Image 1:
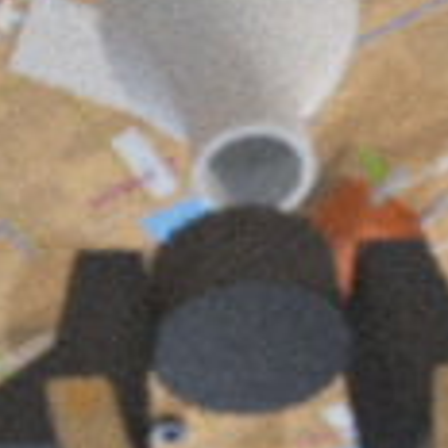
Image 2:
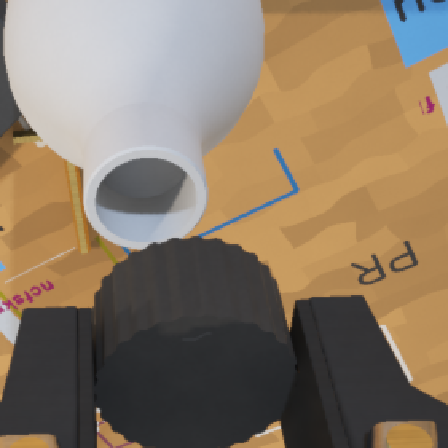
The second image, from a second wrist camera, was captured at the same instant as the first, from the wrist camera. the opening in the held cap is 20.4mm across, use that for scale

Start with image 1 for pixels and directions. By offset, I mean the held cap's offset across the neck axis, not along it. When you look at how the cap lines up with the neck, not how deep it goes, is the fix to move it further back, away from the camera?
Yes

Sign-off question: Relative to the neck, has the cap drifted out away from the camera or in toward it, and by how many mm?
In toward the camera, 2 mm

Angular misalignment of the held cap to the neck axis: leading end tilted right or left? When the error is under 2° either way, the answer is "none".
none

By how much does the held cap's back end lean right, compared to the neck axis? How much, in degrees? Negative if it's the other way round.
-1
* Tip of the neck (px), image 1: (252, 175)
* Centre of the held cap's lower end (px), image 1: (240, 275)
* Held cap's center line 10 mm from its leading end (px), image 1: (247, 328)
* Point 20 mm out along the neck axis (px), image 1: (267, 261)
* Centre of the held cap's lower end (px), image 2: (185, 311)
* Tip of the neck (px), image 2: (145, 201)
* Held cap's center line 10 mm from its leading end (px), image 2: (191, 363)
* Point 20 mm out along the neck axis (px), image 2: (152, 286)
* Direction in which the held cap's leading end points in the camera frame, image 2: [-0.01, -0.73, 0.68]
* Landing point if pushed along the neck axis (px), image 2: (173, 207)
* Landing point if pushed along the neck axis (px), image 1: (225, 170)
